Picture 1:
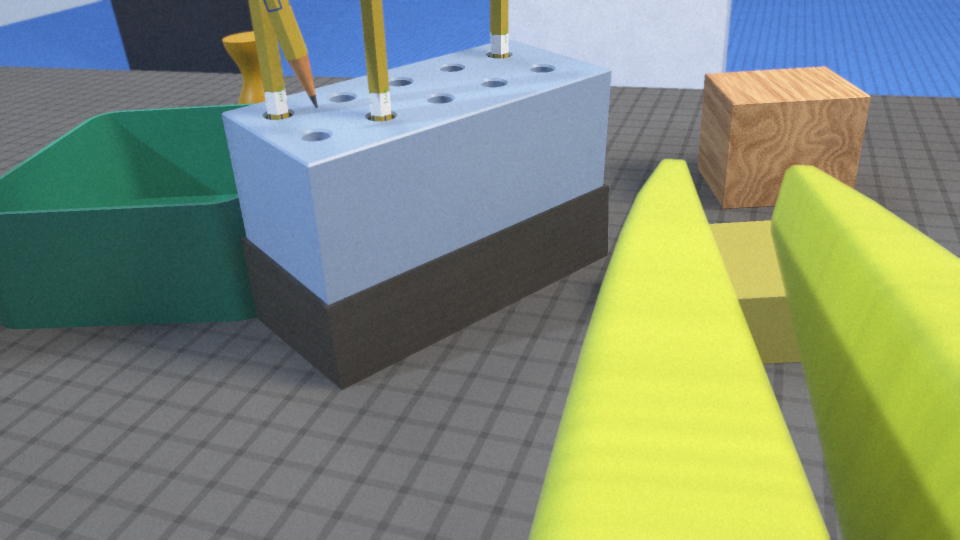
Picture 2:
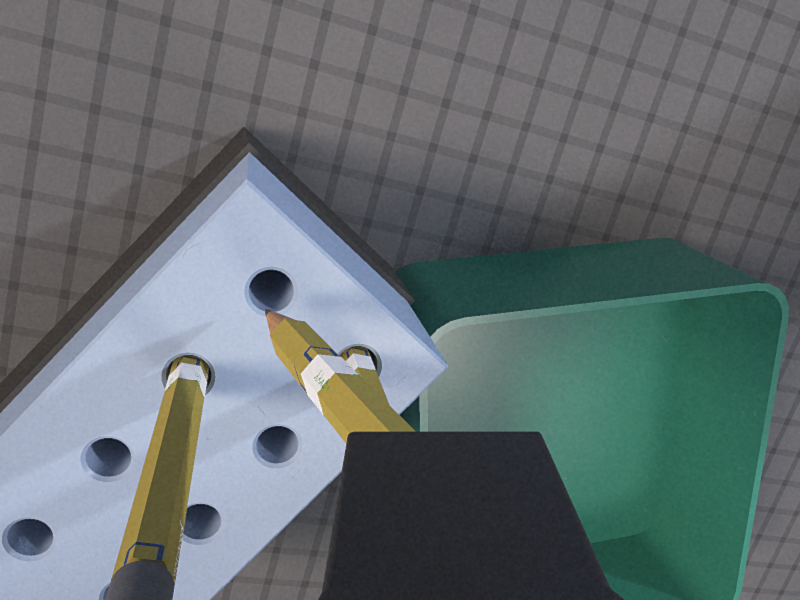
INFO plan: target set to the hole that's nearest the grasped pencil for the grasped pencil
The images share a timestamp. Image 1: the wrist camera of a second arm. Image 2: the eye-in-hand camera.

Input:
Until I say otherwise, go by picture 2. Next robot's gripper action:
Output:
Swing the grasped pencil's tail end 14° left, pivoting on its leading end. Shift the grasped pencil 1.2 mm right and 1.2 mm closer to the camera. Then push it straight in.
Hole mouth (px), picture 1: [315, 134]
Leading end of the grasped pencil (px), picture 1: [316, 107]
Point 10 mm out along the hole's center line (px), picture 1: [311, 106]
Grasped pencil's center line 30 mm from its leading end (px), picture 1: [282, 17]
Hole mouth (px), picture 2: [271, 292]
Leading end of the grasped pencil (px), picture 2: [266, 310]
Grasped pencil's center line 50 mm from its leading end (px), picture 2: [353, 409]
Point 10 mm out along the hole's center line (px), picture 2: [272, 306]
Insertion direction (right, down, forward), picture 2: [-0.18, -0.29, 0.94]
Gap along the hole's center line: 9.1 mm
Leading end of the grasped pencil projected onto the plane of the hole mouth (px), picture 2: [266, 297]
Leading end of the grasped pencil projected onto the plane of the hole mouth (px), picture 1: [320, 133]

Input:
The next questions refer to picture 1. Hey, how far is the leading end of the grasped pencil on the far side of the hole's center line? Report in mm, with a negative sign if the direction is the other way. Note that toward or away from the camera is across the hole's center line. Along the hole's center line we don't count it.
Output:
0.8
